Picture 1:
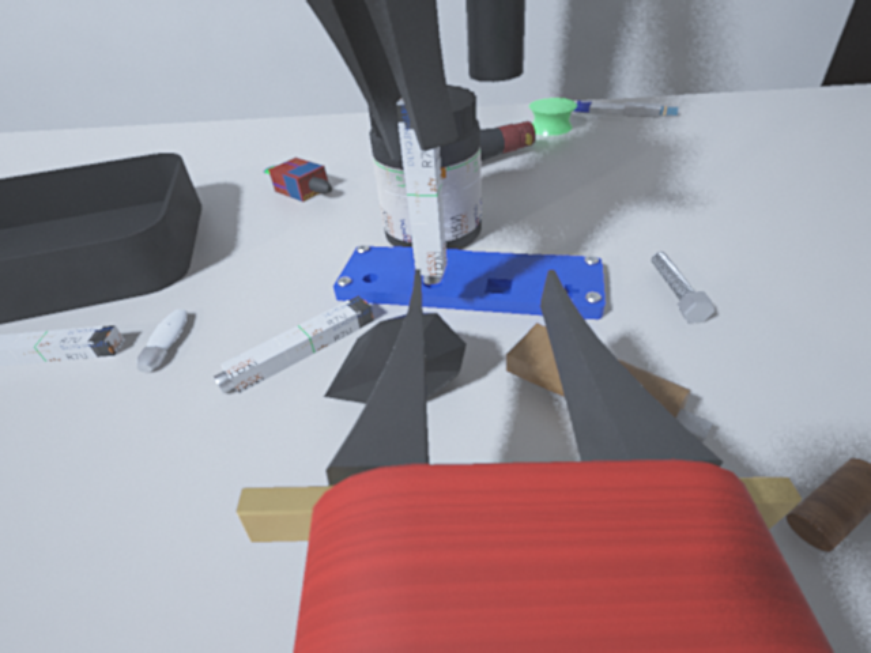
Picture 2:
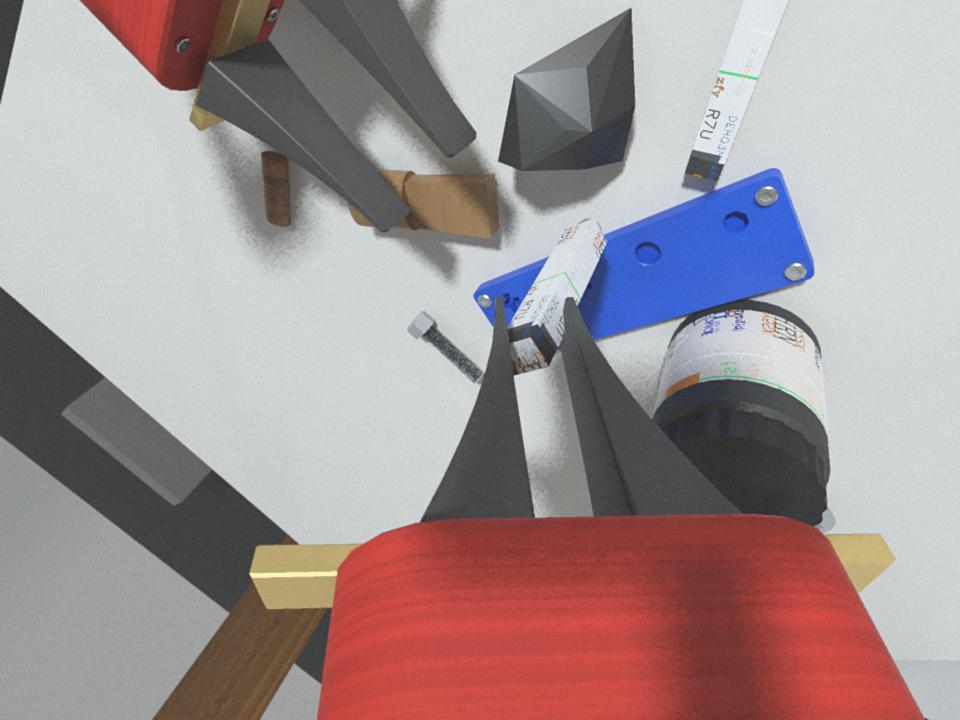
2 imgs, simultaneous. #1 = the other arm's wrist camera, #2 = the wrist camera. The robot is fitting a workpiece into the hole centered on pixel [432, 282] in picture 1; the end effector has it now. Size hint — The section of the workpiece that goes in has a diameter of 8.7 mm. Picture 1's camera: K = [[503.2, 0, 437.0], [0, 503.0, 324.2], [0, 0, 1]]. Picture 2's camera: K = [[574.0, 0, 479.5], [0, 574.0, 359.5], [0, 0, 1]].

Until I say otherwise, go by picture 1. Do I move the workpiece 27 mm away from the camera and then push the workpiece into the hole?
Yes. It's already straight, so go ahead.
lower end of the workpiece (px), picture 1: x=432, y=278
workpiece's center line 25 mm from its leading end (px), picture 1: x=428, y=228
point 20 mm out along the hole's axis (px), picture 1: x=429, y=248
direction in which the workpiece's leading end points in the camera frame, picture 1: [0.07, 0.76, 0.65]
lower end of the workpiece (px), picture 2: x=589, y=229
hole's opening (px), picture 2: x=647, y=254
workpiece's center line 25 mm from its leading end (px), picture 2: x=571, y=263
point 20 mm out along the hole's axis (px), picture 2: x=638, y=280
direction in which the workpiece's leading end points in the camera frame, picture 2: [0.37, -0.61, 0.70]
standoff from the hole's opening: 21 mm
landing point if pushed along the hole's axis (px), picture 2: x=602, y=204
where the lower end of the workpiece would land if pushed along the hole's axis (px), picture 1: x=436, y=315
